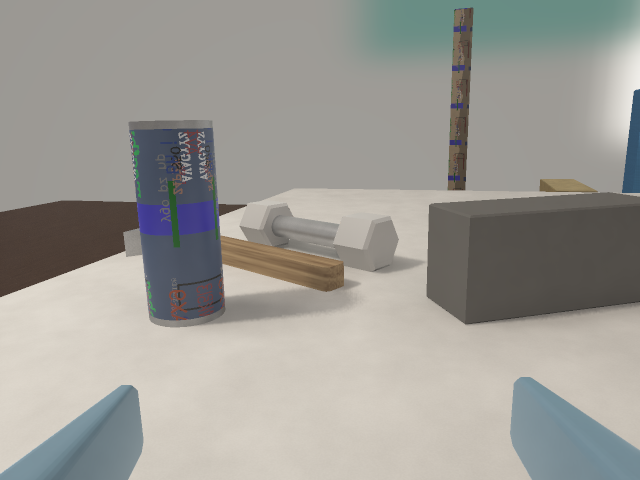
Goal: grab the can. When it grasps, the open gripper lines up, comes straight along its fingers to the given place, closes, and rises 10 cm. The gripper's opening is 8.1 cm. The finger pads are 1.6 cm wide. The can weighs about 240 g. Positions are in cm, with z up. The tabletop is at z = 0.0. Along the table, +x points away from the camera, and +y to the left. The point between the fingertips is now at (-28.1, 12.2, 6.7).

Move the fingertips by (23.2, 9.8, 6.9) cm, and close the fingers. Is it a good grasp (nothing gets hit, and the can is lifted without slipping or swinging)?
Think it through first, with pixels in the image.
Open fingertips: (106, 119) and (230, 117)
Their height above the table: 13.6 cm
Way in: clear.
The fingers overlap it by 2.3 cm from their tips.
Width at the pads: 5.1 cm
Once gripped, the pads press on it about 5° from head-on.
Weight: about 240 g
Center of mass: (180, 221)
The pads can hold that.
Answer: Yes

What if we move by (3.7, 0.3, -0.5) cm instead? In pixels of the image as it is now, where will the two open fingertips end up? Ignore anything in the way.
(176, 357) and (450, 351)

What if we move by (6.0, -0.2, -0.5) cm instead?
(210, 329) and (447, 324)

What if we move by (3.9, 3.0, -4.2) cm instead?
(104, 465) and (361, 460)

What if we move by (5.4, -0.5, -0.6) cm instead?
(217, 339) and (464, 334)
